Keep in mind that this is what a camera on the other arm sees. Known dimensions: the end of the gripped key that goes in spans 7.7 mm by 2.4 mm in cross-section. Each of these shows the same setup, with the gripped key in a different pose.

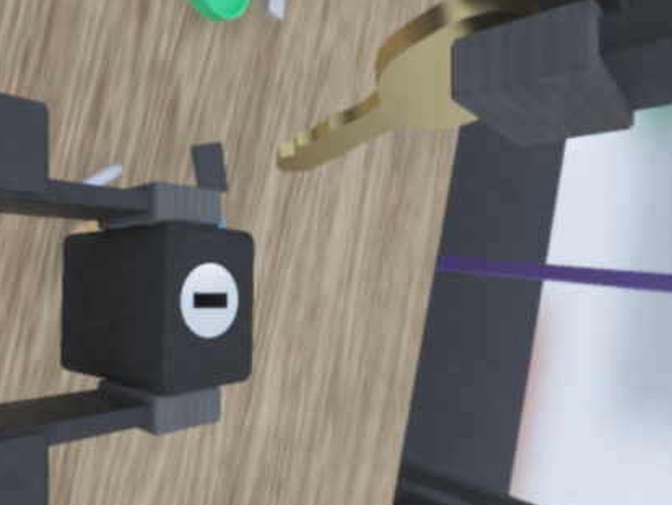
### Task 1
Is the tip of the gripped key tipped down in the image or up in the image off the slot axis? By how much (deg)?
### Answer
Down, 14°
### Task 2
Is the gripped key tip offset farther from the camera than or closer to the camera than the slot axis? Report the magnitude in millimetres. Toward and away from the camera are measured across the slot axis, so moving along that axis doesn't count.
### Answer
Farther, 5 mm
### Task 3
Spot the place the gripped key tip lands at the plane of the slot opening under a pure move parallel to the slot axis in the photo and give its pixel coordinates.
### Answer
[219, 175]
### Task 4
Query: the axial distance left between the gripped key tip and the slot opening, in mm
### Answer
16 mm

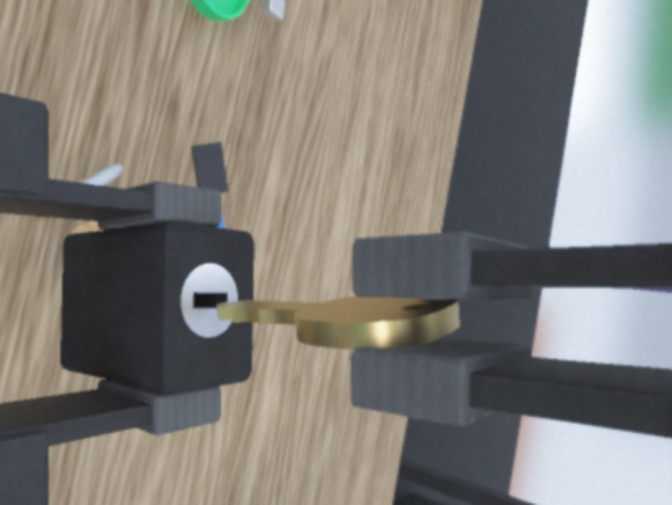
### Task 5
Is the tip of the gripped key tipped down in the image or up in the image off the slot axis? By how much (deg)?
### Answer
0°
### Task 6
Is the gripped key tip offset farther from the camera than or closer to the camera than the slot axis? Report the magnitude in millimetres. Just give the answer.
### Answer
0 mm
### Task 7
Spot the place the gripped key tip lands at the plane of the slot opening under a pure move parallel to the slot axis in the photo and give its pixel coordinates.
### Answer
[211, 309]
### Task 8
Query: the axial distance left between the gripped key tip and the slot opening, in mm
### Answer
3 mm

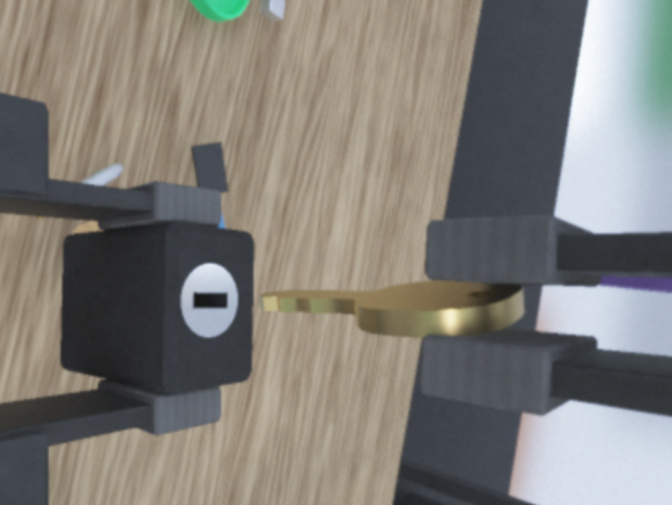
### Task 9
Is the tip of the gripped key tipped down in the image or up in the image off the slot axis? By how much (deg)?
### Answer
0°
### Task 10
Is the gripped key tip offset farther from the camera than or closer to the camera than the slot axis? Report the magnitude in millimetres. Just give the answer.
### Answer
Farther, 4 mm
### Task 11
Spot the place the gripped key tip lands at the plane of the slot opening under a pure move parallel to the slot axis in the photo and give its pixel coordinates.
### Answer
[225, 299]
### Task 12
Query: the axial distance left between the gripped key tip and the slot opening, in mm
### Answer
10 mm

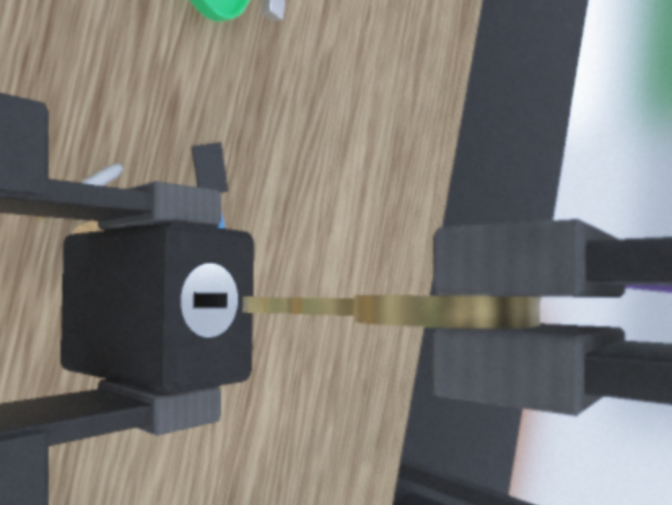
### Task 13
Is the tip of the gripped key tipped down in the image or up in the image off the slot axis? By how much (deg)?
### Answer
Down, 1°
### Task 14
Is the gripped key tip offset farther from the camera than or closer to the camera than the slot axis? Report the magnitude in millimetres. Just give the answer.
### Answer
Closer, 4 mm
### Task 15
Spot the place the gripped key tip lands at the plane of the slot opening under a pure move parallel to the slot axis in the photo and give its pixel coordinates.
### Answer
[192, 301]
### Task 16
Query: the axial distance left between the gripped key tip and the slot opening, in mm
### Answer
14 mm

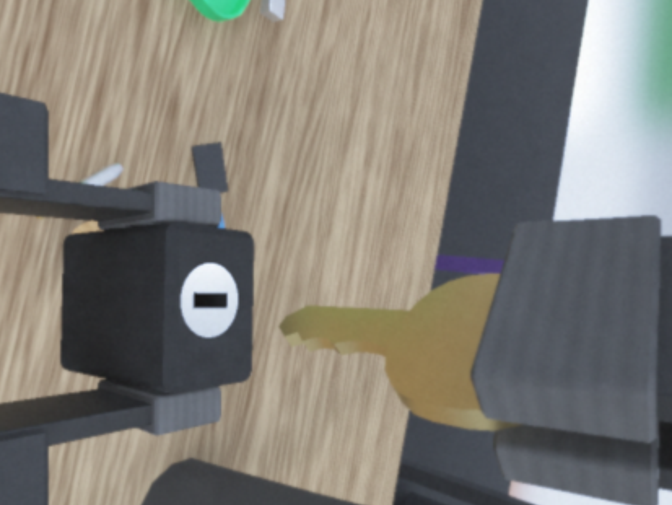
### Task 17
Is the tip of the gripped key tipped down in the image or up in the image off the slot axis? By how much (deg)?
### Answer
Up, 1°
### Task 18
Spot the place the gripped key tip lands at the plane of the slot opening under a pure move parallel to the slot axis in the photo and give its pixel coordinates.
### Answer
[209, 320]
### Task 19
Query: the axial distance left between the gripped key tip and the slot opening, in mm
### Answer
19 mm

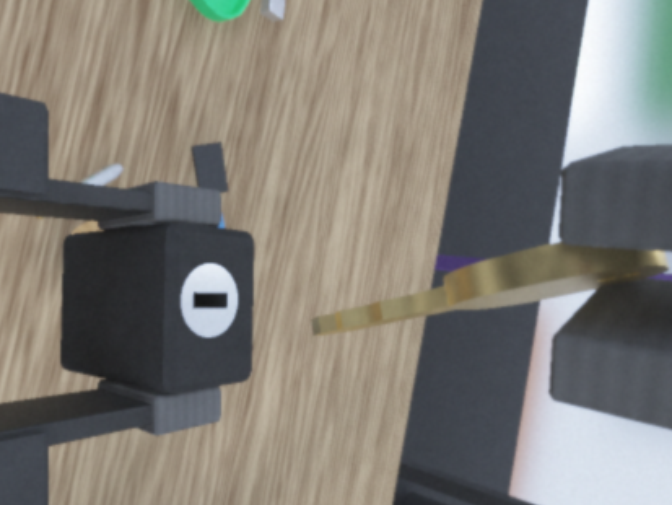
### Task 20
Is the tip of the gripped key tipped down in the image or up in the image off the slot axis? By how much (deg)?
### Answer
Down, 13°
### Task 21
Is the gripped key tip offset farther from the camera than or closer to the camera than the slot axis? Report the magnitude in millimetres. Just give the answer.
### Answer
Closer, 3 mm
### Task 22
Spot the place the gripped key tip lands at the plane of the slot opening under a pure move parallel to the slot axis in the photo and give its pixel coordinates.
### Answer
[198, 319]
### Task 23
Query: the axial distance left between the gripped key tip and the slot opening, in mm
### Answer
28 mm

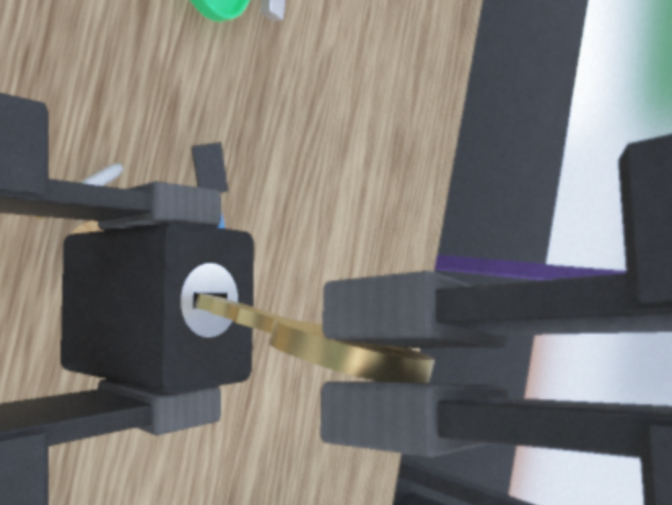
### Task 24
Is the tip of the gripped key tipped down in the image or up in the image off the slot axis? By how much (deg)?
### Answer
Up, 11°
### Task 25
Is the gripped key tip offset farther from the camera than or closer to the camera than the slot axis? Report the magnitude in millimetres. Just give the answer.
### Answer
Closer, 3 mm
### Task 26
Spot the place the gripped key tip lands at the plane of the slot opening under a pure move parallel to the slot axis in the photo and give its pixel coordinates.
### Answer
[198, 300]
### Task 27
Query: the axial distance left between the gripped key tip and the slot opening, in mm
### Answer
1 mm

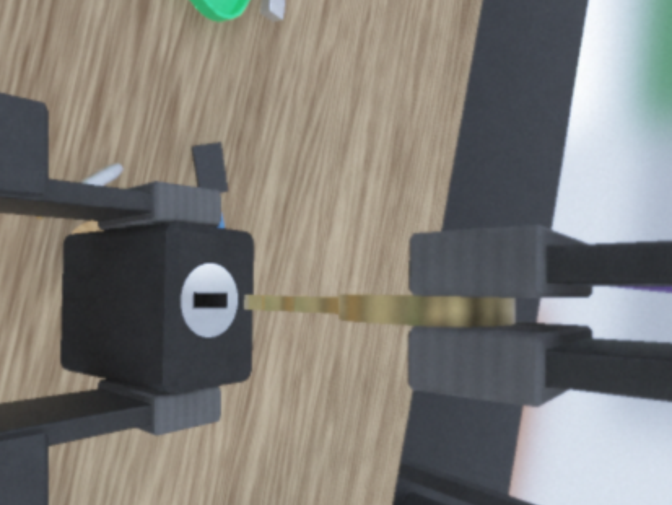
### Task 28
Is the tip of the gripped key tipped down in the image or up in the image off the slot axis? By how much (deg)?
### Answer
0°
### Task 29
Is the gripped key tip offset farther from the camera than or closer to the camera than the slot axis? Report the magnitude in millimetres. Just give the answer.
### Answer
0 mm
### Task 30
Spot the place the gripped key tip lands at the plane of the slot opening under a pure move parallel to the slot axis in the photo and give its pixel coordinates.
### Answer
[210, 300]
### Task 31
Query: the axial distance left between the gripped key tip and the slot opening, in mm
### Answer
10 mm
